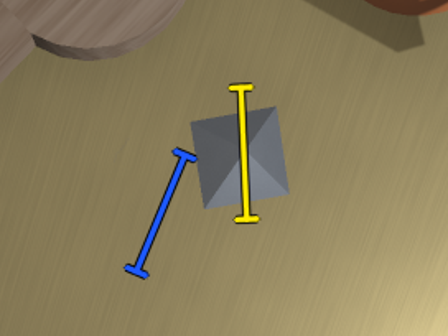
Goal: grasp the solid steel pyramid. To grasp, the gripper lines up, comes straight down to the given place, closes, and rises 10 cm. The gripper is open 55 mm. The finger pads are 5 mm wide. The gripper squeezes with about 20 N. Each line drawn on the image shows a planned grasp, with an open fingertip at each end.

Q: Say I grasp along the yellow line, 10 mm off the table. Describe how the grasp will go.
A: It slips out of the fingers as they lift.
